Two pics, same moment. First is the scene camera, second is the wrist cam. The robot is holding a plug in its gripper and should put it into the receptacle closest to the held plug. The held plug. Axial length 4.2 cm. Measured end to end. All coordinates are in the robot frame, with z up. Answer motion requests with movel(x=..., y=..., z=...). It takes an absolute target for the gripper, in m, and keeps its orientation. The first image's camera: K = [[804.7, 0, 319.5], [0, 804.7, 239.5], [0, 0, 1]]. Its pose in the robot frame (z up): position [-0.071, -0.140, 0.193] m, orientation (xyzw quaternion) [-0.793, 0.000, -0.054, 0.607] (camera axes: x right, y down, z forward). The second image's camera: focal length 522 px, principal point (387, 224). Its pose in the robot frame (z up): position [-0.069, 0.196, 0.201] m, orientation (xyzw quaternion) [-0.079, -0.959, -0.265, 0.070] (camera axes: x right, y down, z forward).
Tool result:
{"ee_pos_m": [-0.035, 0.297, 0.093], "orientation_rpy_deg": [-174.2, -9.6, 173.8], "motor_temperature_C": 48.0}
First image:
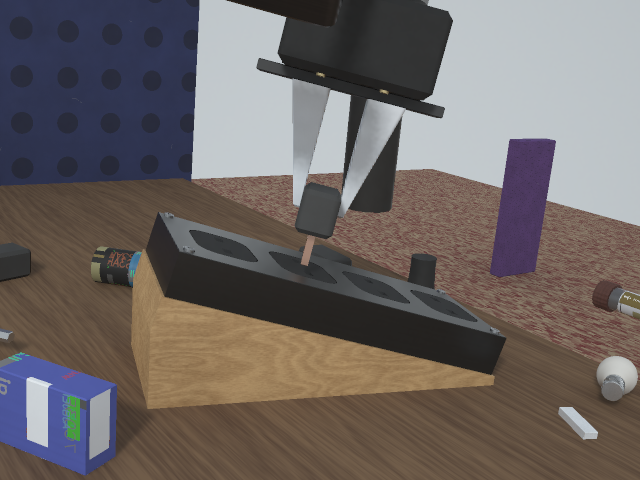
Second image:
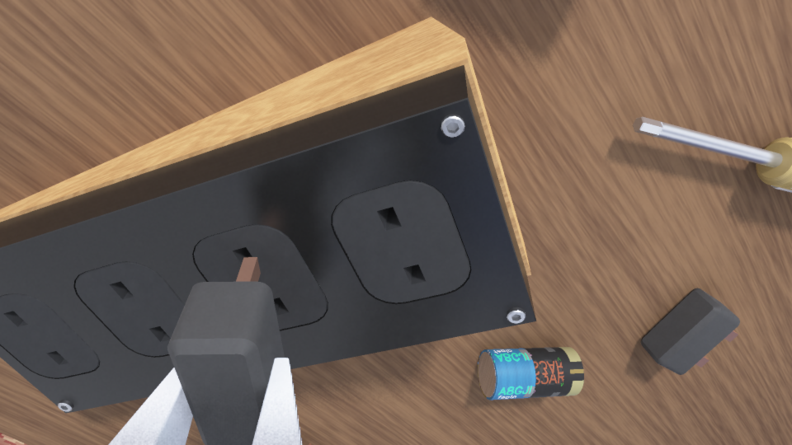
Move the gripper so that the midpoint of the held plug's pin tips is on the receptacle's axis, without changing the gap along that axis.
movel(x=-0.035, y=0.297, z=0.093)
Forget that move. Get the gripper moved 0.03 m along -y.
movel(x=-0.035, y=0.267, z=0.093)
